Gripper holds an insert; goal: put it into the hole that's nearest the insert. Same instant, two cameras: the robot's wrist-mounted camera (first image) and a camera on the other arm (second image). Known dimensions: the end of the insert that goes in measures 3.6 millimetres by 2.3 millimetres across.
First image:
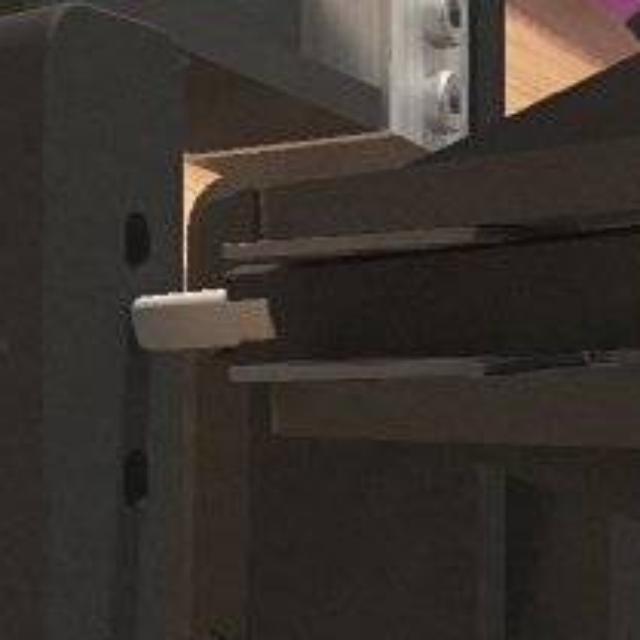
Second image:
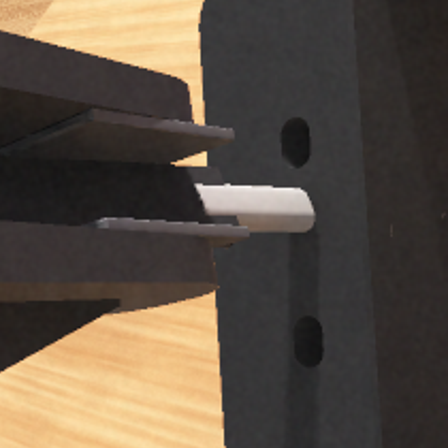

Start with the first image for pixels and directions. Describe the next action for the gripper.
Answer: Tilt the insert's rear end 7.9° away from the camera, pivoting on its tip. Roll it 22.6° clockwise, as seen from its rear end. Shift the insert 5.5 mm up in the image. Then slide it straight in.
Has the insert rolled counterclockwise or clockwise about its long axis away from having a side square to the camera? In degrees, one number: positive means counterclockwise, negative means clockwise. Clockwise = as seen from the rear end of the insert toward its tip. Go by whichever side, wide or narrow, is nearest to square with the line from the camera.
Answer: 16.1
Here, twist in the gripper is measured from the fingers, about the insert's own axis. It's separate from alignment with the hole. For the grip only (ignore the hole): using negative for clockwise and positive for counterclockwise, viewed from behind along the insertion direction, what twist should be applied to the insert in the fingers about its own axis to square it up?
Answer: -16.9°
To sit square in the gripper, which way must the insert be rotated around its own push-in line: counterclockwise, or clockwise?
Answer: It must be rotated clockwise, by 16.9 degrees.
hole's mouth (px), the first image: (137,242)
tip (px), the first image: (145,323)
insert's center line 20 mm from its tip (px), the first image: (405,304)
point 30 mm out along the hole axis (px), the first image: (599,196)
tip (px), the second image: (301,210)
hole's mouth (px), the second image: (295,143)
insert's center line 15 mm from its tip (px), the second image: (153,204)
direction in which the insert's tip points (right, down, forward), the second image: [0.85, -0.03, 0.52]
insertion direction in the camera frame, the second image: [0.77, -0.02, 0.64]
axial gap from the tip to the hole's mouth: 0.3 mm
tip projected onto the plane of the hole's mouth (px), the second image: (304,210)
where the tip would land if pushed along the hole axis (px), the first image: (140,324)
